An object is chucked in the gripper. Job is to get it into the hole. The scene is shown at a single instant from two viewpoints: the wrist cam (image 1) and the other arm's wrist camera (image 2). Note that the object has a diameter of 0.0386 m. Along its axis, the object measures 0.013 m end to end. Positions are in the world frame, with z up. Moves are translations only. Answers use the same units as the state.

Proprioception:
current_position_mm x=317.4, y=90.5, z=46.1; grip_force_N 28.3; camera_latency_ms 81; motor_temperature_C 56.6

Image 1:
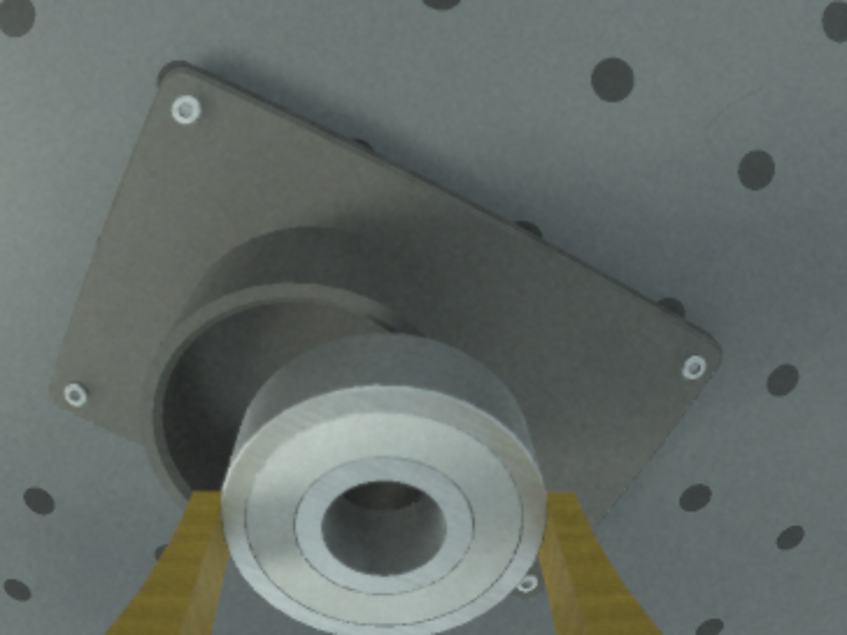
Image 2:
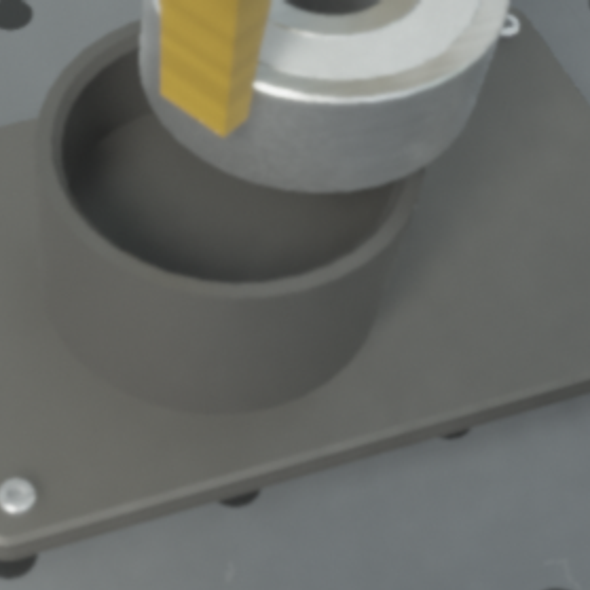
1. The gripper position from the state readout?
x=317.4, y=90.5, z=46.1
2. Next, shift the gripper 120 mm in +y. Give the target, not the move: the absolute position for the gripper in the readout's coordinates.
x=317.4, y=210.5, z=46.1
